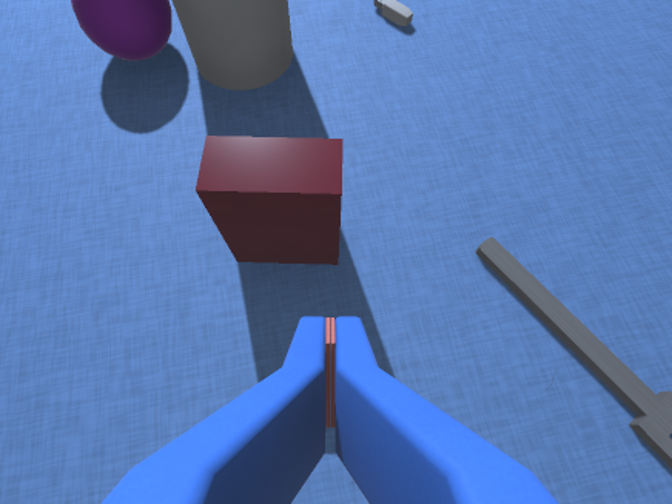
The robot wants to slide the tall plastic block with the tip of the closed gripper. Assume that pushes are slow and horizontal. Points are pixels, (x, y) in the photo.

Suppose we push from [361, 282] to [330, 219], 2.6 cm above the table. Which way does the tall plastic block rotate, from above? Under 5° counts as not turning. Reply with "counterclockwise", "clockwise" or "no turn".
counterclockwise
